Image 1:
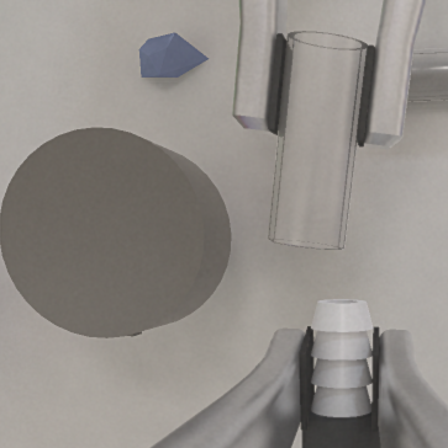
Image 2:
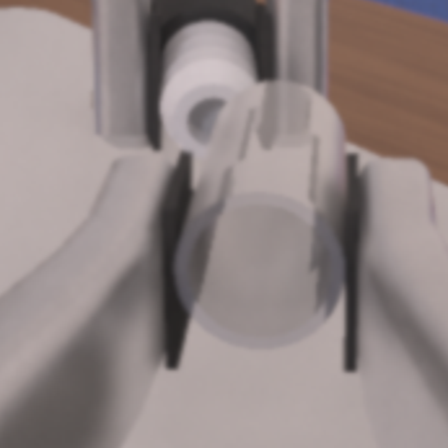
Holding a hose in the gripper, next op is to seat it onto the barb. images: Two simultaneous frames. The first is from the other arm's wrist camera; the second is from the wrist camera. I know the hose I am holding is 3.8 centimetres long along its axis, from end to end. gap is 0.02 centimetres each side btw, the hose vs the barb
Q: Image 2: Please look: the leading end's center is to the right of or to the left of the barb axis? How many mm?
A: 7 mm right
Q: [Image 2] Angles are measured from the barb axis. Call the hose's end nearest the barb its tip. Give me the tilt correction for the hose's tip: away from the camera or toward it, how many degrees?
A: Toward the camera, 4°
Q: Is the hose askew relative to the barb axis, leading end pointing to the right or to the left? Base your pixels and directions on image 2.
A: right
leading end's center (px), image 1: [306, 244]
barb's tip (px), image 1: [342, 301]
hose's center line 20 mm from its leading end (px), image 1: [317, 139]
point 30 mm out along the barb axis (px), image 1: [342, 146]
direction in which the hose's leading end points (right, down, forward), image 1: [-0.12, 0.97, 0.19]
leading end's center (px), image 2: [278, 145]
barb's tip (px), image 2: [213, 122]
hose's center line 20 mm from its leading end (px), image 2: [269, 205]
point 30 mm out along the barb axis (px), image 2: [222, 220]
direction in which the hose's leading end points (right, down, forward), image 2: [0.02, -0.32, 0.95]
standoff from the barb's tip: 11 mm
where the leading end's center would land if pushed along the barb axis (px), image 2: [272, 113]
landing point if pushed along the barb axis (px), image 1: [306, 301]
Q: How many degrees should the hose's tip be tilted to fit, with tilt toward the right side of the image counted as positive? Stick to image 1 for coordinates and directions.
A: 6°
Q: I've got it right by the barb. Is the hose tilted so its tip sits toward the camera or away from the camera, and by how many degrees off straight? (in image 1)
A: Tip away from the camera, 3°
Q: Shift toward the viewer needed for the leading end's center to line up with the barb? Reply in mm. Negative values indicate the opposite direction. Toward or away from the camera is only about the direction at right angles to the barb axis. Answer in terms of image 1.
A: -1
